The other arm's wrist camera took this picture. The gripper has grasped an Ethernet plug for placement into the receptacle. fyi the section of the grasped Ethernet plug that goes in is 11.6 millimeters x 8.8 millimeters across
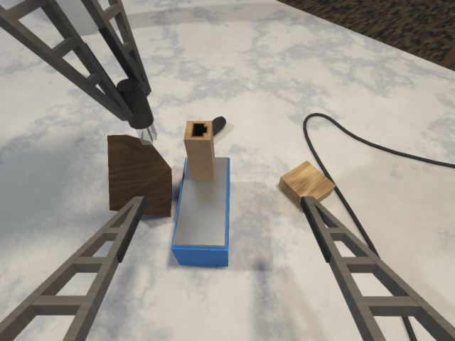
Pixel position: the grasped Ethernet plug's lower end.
(148, 138)

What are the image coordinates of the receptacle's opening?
(198, 129)

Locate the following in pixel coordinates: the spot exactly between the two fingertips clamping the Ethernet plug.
(137, 105)

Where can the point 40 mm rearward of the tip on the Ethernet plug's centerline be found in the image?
(128, 86)

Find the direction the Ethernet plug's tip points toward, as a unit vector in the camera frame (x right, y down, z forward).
[0.03, 0.56, 0.83]

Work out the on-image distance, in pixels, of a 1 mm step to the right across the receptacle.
1.5

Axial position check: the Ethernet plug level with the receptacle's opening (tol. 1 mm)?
Yes

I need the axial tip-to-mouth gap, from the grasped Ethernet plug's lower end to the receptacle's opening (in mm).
0 mm

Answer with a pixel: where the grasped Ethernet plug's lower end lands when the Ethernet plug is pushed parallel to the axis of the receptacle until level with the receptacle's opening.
(148, 138)

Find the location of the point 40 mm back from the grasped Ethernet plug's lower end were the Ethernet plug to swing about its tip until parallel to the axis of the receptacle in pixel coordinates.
(128, 84)

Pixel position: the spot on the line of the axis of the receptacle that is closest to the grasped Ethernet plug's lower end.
(198, 129)
